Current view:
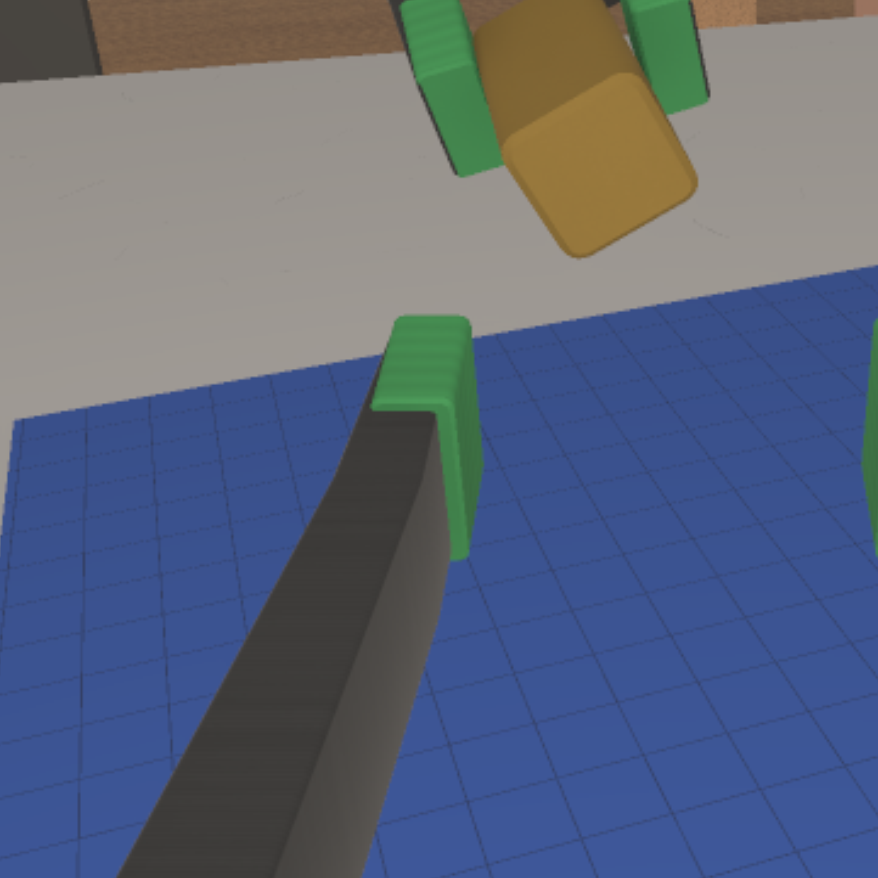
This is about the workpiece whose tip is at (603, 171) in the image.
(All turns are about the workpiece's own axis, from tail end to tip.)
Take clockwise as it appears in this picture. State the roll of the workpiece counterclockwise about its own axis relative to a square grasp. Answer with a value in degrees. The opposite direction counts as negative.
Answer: 14
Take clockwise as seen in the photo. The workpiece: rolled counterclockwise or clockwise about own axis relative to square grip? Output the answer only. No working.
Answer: counterclockwise
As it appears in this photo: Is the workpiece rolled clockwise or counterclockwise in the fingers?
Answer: counterclockwise
